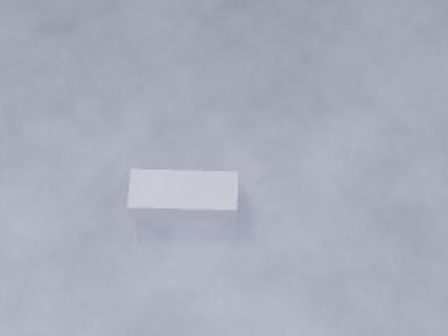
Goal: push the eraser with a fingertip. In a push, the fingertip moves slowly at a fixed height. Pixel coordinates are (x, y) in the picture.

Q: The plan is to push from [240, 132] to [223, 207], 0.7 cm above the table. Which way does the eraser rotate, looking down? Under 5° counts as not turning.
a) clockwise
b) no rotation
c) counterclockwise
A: a
